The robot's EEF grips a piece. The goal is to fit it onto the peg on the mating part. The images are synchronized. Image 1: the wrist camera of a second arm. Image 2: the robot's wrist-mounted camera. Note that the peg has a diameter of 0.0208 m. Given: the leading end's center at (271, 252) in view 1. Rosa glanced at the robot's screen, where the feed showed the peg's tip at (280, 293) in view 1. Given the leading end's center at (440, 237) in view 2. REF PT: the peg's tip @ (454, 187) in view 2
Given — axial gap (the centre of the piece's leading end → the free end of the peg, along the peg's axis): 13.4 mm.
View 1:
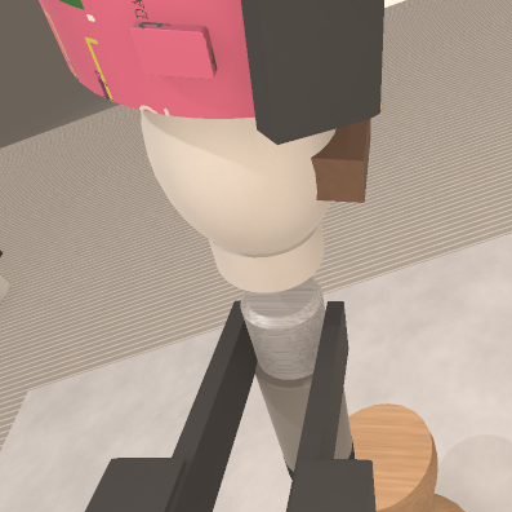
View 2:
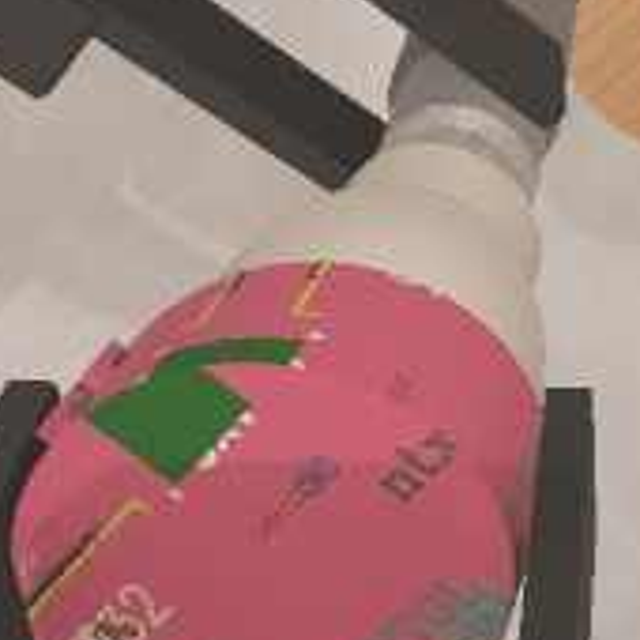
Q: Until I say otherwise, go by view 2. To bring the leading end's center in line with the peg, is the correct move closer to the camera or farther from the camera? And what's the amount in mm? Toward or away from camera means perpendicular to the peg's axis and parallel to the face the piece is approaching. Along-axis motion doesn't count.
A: closer, 0.1 mm

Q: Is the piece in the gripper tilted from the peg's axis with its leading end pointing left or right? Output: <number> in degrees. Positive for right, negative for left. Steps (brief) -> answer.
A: Leading end at (440, 237)
50 mm back along its center line: (314, 480)
If it were straight, that would be at (374, 491)
The difference has a component of 61.7 px left
At about 10.83 px/mm, that's 61.7 / 10.83 = 5.7 mm
Its tail end leans asin(5.7 / 50) = 7° that way, so its leading end points right
Final answer: 7

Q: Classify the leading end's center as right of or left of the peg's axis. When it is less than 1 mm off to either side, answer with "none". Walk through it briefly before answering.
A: Leading end at (440, 237), peg at (454, 187)
Gap along the axis ≈ 13.4 mm
Pushed straight on, it lands at (453, 187)
Its miss has a component of 0.0 px left
Scale that way ≈ 7.97 px/mm
Offset = 0.0 / 7.97 = 0.0 mm
Final answer: none
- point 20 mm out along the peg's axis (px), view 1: (265, 230)
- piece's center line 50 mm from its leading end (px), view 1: (226, 39)
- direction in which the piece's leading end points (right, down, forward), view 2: [0.10, -0.54, 0.84]
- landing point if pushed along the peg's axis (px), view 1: (280, 293)

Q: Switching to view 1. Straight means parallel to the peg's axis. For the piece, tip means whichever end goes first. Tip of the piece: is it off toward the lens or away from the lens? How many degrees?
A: Away from the lens, 6°

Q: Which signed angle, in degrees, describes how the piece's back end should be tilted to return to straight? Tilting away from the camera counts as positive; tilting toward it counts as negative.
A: +6°
